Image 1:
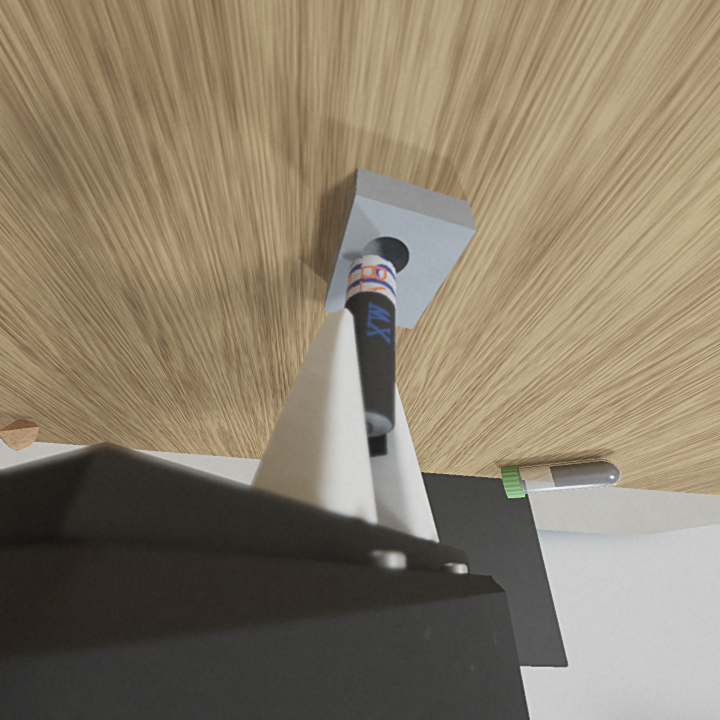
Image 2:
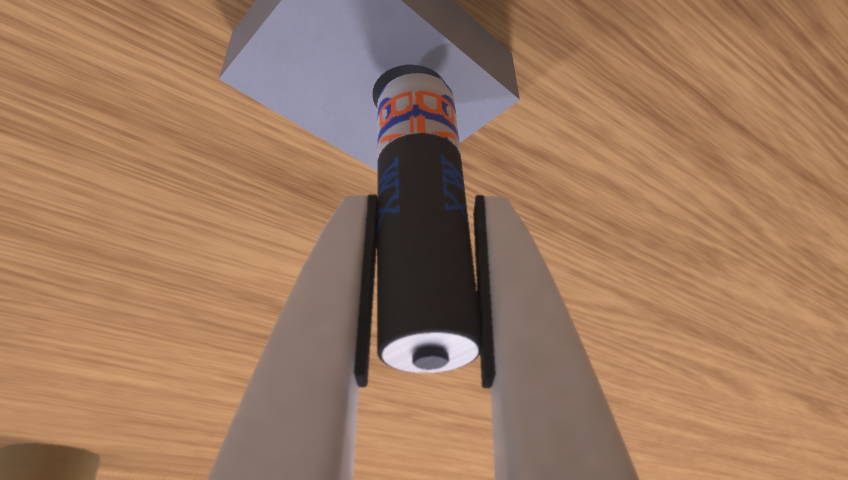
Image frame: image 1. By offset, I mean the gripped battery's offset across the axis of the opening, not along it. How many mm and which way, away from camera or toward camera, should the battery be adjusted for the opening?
1 mm toward the camera.
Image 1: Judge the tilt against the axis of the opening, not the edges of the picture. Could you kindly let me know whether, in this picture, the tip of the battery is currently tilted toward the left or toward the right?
The tip is tilted toward the right.
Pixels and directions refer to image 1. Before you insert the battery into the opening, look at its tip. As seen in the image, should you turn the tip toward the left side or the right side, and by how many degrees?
The left side, 2 degrees
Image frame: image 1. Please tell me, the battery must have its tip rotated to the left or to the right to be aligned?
To the left.
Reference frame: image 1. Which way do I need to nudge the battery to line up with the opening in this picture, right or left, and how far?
Right, 4 mm
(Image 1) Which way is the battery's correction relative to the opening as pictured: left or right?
Right
